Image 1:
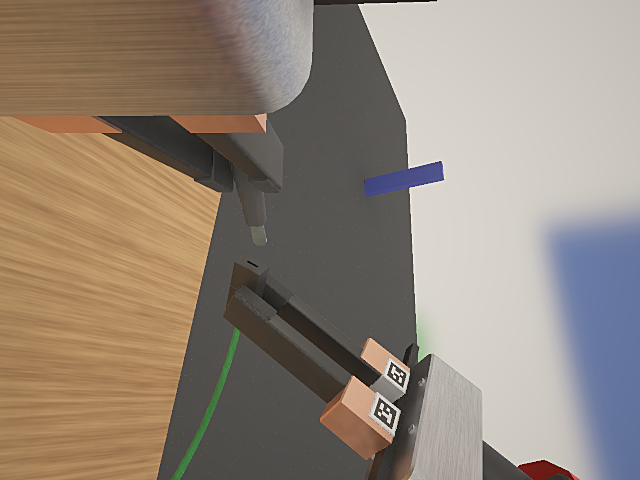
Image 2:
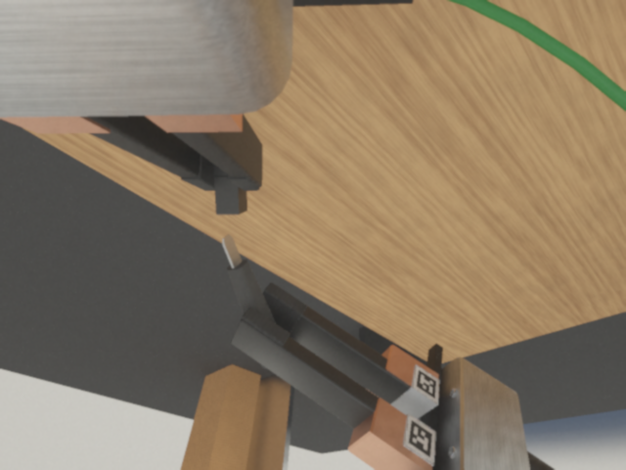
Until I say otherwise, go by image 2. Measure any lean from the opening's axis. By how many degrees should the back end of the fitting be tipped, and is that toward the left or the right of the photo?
17.7°, toward the left.
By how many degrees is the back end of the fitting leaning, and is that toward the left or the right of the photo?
17.7°, toward the right.
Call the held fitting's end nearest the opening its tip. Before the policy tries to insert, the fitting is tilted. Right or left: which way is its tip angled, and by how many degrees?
Left, 17.7 degrees
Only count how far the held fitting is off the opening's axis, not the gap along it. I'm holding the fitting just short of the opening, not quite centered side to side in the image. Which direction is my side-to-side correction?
Rightward.
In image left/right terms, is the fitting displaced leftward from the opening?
Yes
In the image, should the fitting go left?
No
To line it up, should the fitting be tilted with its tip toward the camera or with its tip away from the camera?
Tilt it 7.8° with its tip away from the camera.
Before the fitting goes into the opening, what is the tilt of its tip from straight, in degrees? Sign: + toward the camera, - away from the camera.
+7.8°
